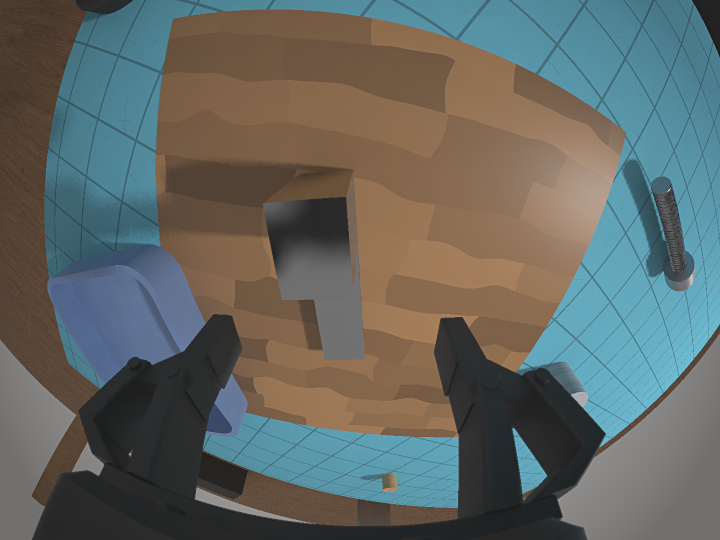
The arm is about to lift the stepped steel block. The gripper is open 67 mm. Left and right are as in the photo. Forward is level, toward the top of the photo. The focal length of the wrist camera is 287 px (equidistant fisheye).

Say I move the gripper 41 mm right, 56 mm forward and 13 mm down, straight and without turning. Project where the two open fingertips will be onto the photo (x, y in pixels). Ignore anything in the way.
(358, 150) and (562, 168)

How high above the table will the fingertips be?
77 mm

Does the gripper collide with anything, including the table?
No
